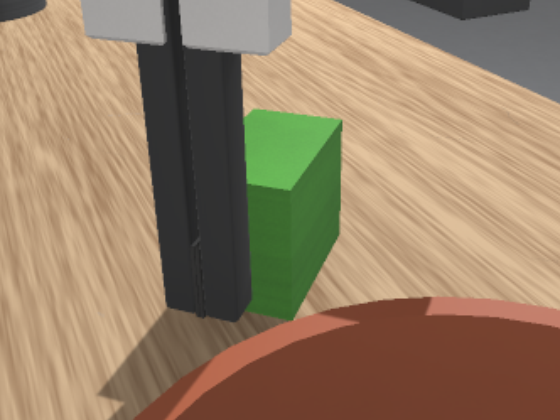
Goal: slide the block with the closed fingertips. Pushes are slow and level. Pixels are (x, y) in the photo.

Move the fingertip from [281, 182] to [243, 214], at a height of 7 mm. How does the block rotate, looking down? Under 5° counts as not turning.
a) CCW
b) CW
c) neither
a
